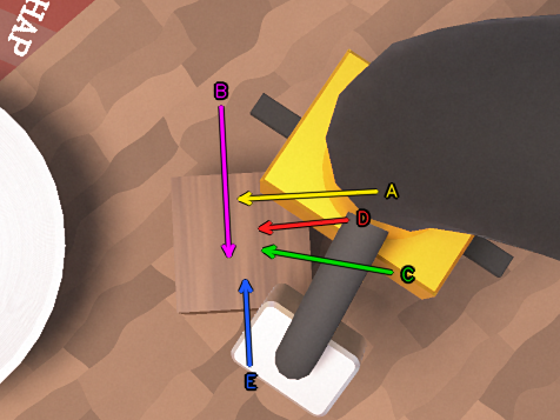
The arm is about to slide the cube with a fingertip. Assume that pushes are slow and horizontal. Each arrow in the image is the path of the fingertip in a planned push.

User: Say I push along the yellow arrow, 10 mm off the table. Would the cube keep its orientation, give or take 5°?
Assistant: No.
